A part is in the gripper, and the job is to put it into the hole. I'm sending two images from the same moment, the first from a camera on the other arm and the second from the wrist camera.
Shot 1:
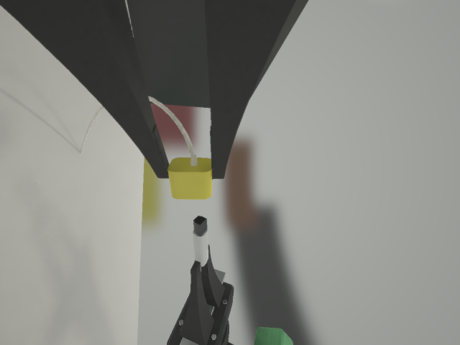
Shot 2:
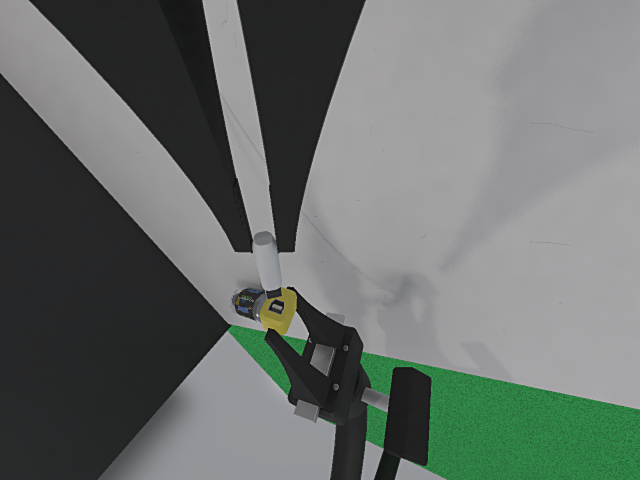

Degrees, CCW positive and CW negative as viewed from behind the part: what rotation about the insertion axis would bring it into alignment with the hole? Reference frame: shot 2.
-35°
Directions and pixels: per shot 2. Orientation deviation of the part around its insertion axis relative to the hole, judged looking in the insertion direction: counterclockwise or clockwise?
counterclockwise
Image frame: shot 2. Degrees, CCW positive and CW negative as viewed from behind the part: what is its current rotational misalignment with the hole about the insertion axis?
35°
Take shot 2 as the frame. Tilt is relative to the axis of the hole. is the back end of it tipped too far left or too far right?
left
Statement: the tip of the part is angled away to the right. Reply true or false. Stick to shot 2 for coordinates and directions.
true
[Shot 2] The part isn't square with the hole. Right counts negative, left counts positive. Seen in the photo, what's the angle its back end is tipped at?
2°
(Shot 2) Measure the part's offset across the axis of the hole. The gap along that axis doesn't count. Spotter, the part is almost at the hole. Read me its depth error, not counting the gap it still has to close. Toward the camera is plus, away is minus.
+1 mm
